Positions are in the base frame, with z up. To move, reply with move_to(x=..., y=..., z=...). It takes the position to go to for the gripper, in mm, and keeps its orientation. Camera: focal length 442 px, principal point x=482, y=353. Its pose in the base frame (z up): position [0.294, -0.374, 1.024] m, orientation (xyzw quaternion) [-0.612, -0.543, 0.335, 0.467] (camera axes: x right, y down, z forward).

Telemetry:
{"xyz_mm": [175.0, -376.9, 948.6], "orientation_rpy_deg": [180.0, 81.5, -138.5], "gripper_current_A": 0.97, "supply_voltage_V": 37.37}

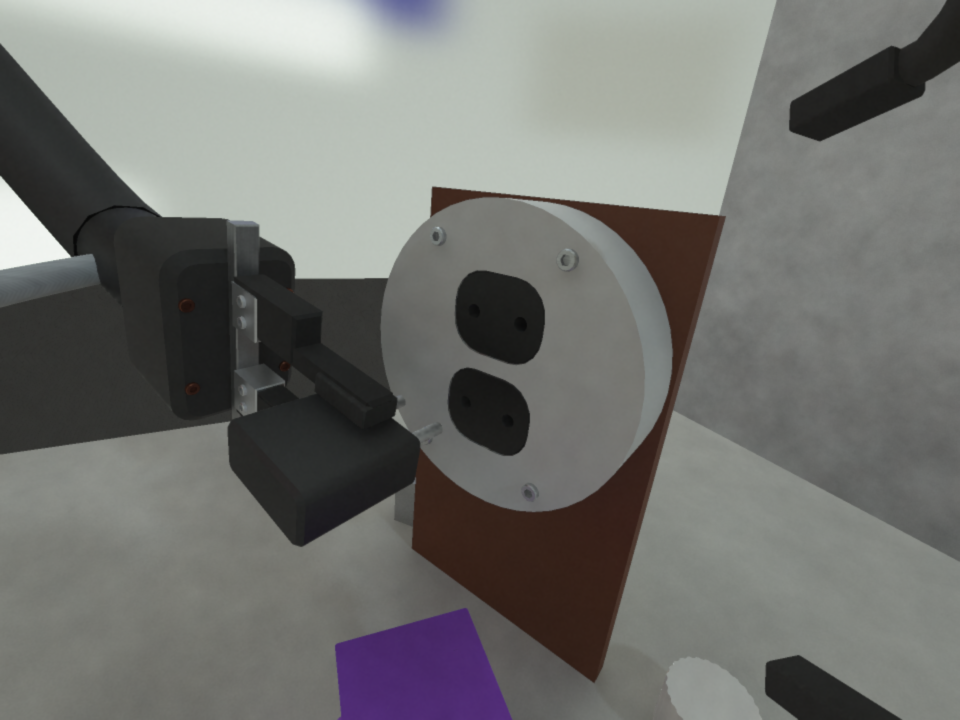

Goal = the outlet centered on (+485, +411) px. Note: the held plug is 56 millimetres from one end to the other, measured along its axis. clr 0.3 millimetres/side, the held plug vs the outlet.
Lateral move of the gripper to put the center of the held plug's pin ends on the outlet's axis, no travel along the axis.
move_to(x=186.9, y=-366.2, z=949.6)

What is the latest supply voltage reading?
37.37 V
